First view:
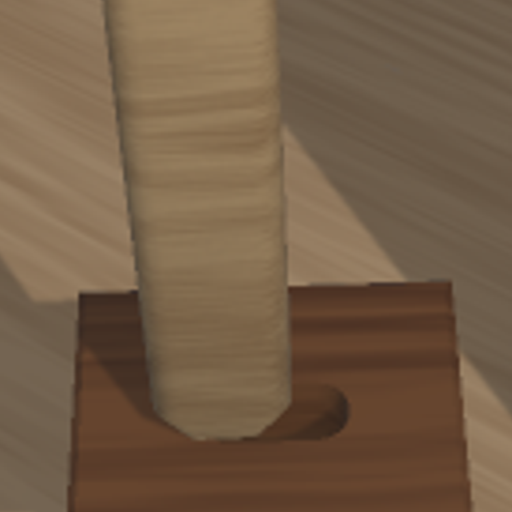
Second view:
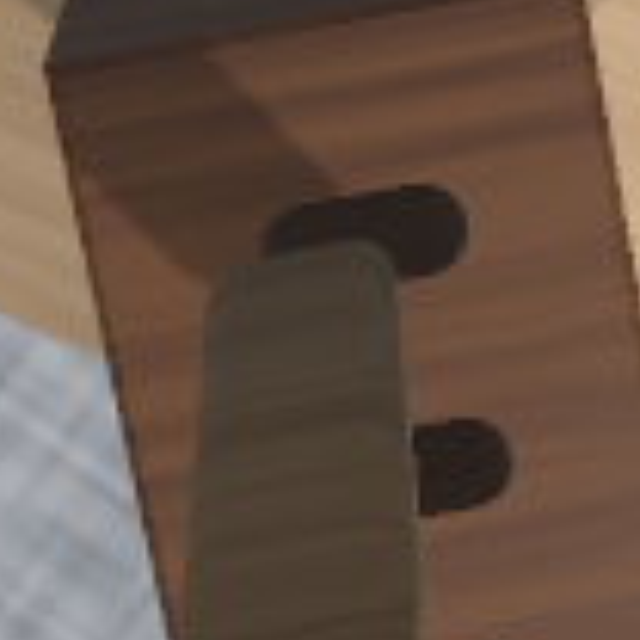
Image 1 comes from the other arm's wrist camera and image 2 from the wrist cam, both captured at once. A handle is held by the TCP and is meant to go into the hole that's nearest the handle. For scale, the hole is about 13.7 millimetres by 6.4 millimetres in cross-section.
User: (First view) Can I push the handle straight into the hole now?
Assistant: No. Shift the handle 4.4 mm right and 1.1 mm farther from the camera. Then guide it straight in.
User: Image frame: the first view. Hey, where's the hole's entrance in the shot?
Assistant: [273, 412]
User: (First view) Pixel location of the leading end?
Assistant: [224, 424]
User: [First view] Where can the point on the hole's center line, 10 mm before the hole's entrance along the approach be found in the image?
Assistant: [269, 342]
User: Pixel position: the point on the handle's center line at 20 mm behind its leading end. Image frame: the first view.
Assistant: [212, 279]
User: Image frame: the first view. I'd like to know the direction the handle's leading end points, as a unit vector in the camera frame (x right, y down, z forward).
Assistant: [0.04, 0.64, 0.77]
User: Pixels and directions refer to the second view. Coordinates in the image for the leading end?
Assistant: [301, 272]
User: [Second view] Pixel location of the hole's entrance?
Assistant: [363, 241]
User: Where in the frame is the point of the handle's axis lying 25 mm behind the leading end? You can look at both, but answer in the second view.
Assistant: [302, 386]
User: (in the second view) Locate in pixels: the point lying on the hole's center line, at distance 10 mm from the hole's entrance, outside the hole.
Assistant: [366, 282]
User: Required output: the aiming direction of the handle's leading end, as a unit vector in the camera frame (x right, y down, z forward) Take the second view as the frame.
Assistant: [0.00, -0.22, 0.97]
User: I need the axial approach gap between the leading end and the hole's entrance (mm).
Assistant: 0.1
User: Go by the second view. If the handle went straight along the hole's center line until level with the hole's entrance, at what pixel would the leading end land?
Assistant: [301, 272]
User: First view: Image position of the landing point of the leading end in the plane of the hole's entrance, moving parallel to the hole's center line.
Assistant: [224, 425]
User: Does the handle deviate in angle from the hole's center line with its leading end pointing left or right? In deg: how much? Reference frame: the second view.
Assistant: 0°
